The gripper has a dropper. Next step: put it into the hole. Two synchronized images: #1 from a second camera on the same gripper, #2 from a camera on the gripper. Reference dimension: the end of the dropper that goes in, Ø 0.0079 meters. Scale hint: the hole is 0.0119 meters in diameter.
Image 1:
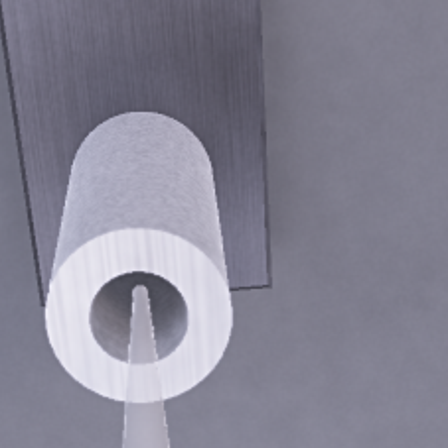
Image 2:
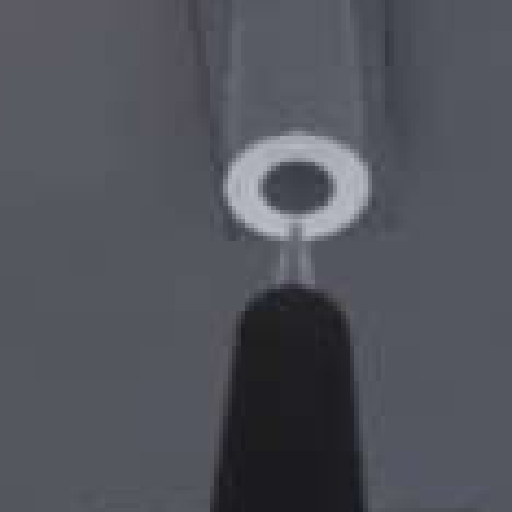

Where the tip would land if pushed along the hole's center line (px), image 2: [295, 211]
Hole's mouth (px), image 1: [138, 318]
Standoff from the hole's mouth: 3 mm
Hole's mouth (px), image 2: [297, 188]
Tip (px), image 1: [140, 290]
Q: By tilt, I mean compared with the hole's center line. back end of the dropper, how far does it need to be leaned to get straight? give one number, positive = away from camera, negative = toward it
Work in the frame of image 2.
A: +26°
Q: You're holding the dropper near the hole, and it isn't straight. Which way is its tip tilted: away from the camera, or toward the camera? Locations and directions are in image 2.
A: away
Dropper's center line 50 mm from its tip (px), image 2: [292, 367]
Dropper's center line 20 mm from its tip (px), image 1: [145, 431]
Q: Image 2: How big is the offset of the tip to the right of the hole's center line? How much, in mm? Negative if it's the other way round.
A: 0
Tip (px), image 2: [295, 225]
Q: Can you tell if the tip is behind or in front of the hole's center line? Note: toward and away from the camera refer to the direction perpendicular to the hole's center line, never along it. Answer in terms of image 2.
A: Behind
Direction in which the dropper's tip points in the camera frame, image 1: [-0.04, -0.86, 0.52]
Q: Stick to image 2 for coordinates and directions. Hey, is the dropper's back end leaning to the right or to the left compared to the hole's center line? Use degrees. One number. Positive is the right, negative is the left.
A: -1
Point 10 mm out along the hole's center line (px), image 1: [138, 353]
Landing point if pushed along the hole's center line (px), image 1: [140, 280]
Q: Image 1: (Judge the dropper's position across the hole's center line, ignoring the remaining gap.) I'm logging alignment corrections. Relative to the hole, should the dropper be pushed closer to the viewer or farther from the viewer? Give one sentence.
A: It should be pushed farther from the viewer.
